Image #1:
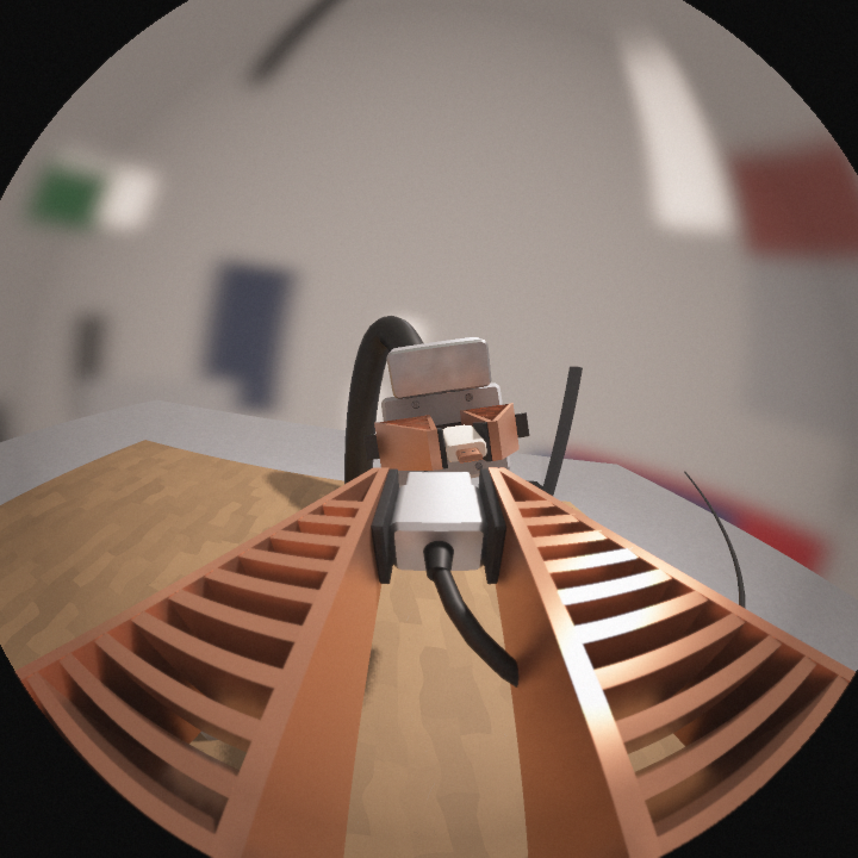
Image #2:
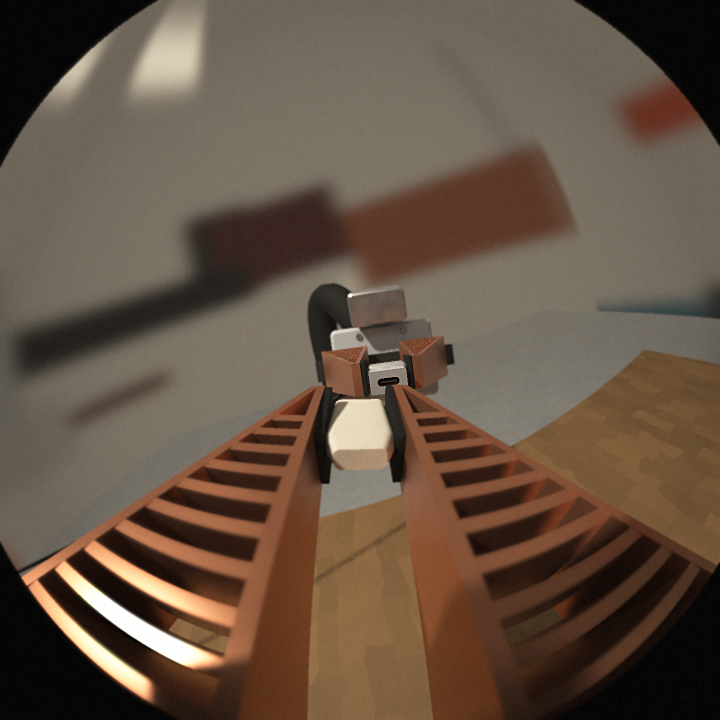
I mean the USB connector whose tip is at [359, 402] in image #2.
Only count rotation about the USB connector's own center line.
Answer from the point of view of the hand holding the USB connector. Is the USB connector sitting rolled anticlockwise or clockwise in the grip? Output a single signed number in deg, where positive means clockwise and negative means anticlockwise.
0
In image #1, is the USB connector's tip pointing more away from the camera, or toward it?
Toward
